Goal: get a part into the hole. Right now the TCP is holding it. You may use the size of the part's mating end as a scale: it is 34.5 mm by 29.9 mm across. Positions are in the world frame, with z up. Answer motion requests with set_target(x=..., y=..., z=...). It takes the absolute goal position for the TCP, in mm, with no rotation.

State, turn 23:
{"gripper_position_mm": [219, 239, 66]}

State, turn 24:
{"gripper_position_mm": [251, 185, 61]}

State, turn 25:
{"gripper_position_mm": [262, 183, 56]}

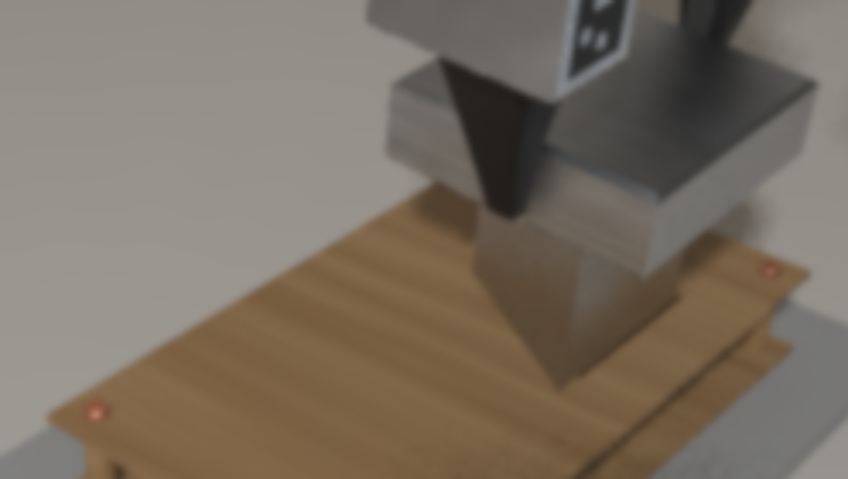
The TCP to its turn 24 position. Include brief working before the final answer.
Now at [262, 183, 56]
Move by [-11, 2, 5]
x: 262 - 11 = 251
y: 183 + 2 = 185
z: 56 + 5 = 61
=> set_target(x=251, y=185, z=61)
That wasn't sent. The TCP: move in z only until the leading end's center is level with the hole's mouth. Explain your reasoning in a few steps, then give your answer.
Now at [262, 183, 56]
Move by [0, 0, -1]
x: 262 + 0 = 262
y: 183 + 0 = 183
z: 56 - 1 = 55
=> set_target(x=262, y=183, z=55)
